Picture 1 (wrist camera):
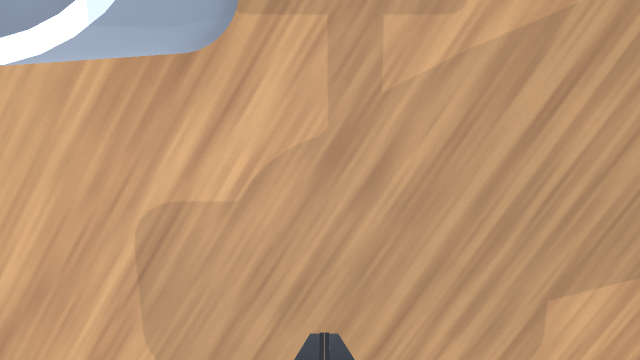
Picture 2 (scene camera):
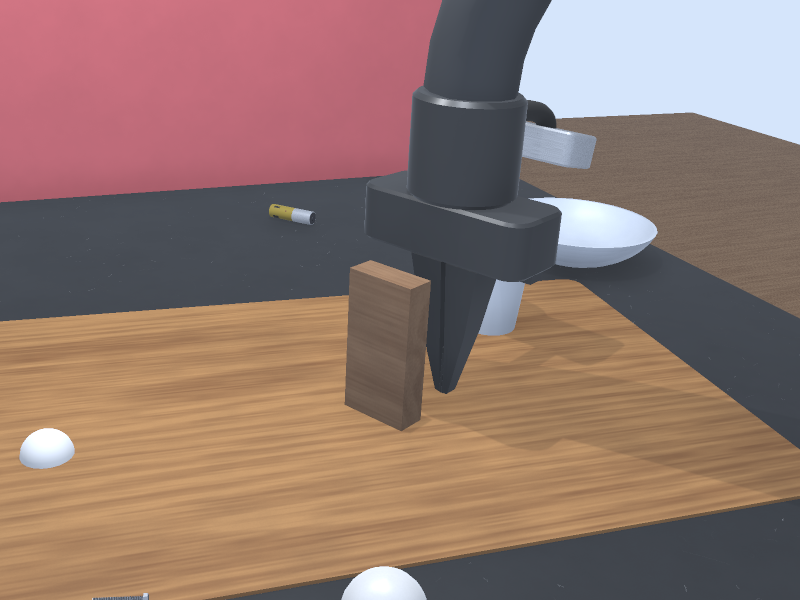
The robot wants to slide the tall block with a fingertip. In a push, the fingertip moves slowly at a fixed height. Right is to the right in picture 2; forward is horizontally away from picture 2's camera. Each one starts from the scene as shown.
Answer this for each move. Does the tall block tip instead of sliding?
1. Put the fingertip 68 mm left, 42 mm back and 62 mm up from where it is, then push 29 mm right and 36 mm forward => Yes
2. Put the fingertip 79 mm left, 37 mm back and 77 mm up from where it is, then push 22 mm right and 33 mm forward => Yes
